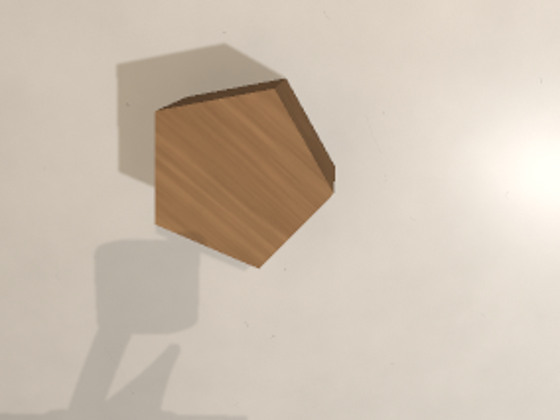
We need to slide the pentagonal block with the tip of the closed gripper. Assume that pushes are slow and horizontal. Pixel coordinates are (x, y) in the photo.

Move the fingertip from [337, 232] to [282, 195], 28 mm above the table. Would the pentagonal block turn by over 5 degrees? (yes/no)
no
